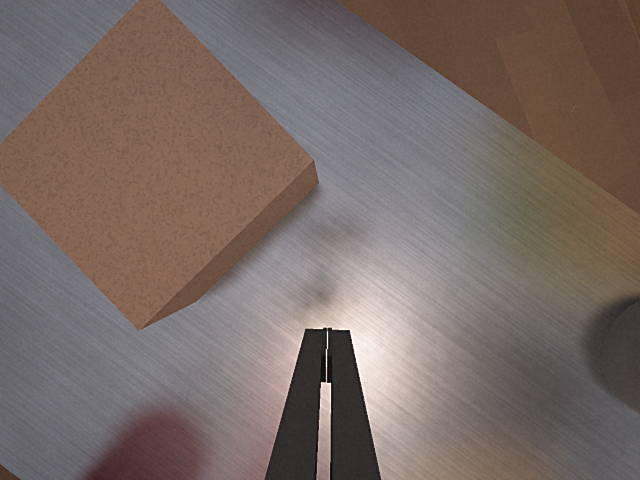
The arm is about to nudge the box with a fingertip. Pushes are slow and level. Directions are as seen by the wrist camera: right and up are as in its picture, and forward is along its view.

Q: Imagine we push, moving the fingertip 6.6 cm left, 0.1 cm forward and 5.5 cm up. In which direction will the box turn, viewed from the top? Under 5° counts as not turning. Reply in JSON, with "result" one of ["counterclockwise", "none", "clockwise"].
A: {"result": "clockwise"}

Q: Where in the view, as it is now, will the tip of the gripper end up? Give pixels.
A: (165, 204)

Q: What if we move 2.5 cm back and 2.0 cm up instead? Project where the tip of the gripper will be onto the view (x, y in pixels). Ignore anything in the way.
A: (329, 303)

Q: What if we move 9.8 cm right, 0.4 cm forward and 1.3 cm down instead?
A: (561, 368)
